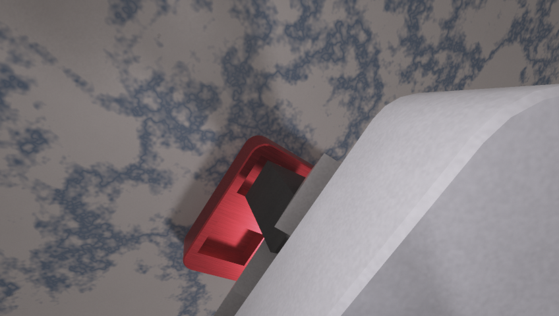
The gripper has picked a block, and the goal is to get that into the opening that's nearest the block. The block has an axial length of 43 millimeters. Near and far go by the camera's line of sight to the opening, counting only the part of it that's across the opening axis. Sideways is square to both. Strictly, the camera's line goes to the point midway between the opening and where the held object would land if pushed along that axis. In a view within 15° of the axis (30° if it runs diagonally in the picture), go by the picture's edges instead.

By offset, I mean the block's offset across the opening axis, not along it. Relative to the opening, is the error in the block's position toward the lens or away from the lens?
Toward the lens
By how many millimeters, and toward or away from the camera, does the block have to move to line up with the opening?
2.1 mm away from the camera.
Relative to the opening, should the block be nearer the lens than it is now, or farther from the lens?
Farther
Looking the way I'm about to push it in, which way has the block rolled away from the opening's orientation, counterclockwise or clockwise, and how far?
Counterclockwise, 2.5°.
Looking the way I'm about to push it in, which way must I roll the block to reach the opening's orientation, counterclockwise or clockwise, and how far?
Clockwise, 2.5°.
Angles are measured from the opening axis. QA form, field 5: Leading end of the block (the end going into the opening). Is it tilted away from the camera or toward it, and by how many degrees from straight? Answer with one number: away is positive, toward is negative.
-6.5°
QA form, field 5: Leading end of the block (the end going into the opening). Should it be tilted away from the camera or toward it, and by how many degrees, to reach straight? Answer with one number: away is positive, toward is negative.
6.5°
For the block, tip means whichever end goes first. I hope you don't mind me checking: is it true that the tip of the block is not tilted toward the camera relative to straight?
No
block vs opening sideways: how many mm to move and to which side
2.7 mm, left
